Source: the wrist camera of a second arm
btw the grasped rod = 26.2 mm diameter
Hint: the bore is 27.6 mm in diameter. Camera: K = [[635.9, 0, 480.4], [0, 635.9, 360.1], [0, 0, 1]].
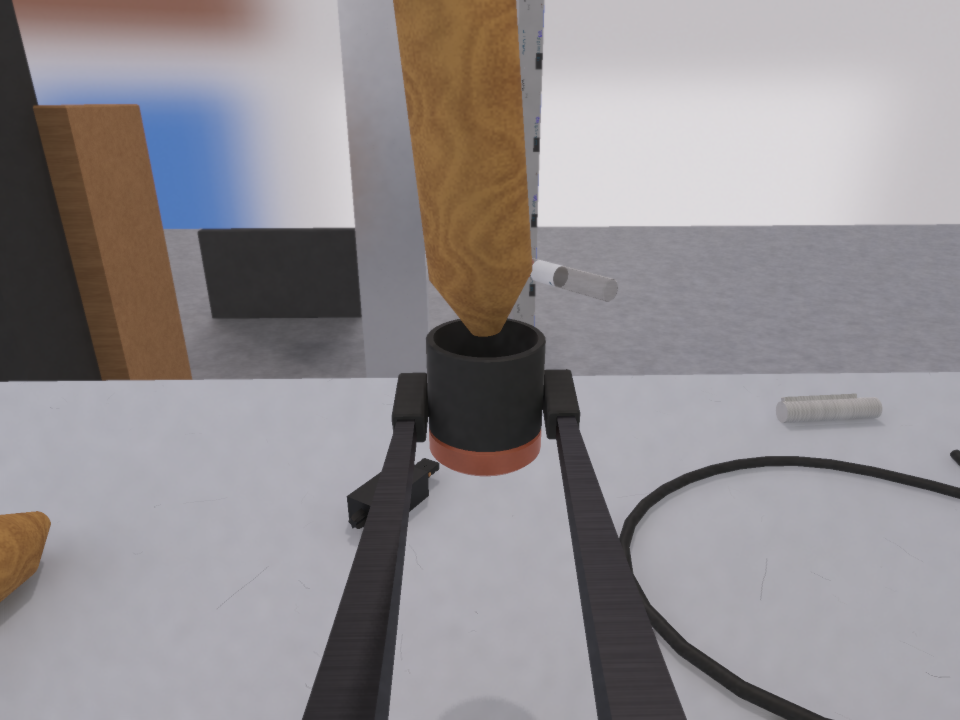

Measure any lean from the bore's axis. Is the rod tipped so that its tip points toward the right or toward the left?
Its tip points toward the right.
